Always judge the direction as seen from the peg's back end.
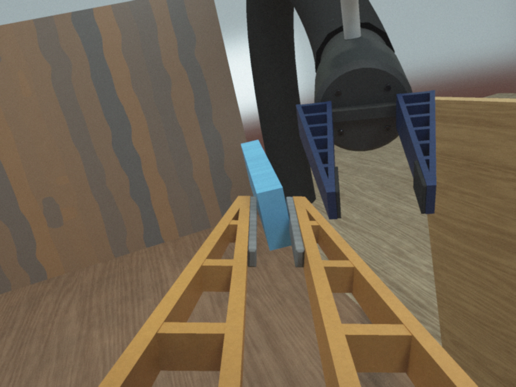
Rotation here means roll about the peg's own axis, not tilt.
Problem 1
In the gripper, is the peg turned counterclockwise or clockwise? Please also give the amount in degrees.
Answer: Counterclockwise, 13°
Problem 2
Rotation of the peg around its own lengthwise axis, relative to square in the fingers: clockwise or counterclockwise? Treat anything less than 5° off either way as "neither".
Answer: Counterclockwise
